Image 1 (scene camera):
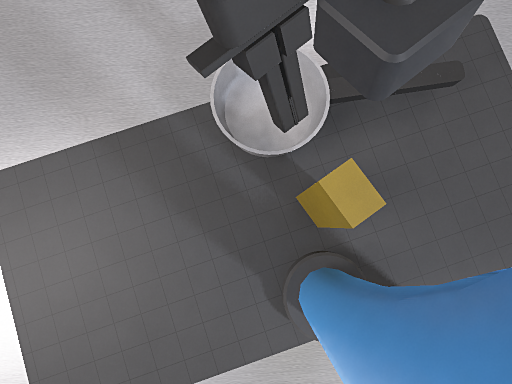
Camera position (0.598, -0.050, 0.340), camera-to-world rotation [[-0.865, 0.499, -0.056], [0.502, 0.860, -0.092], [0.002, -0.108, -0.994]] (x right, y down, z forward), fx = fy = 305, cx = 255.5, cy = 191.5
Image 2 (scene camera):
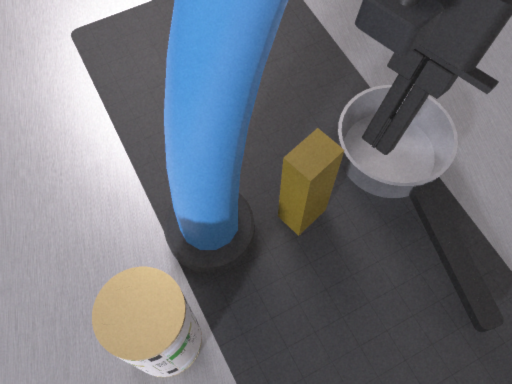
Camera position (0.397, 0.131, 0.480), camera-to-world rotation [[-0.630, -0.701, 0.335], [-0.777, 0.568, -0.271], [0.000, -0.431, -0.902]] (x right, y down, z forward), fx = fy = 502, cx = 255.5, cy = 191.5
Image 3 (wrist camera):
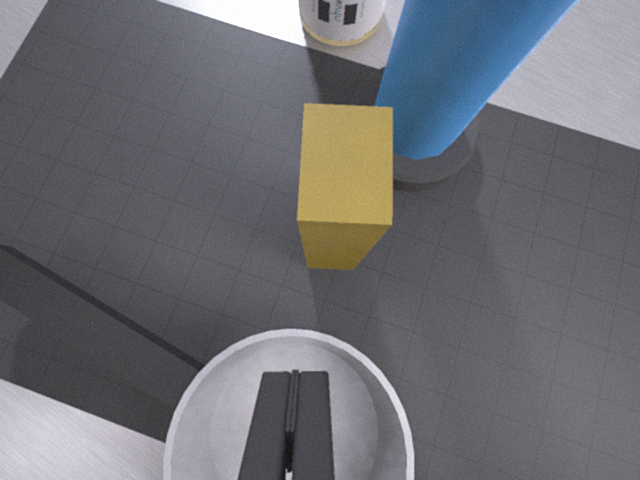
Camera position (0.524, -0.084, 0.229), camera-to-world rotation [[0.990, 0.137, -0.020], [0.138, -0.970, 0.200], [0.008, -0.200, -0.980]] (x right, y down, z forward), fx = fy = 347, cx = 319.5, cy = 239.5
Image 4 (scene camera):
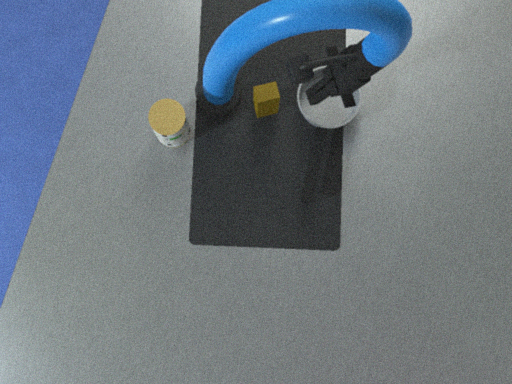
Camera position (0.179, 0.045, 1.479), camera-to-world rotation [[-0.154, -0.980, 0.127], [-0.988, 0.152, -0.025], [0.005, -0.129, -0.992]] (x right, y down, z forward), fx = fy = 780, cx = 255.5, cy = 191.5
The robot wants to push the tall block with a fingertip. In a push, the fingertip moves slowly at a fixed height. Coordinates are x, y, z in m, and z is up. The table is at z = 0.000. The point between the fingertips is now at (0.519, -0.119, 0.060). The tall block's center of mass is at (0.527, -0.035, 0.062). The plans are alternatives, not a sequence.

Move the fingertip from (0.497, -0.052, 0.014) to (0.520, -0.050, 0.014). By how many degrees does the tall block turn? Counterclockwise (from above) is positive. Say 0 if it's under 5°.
36

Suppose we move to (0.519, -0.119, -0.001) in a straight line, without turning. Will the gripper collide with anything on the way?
Yes.
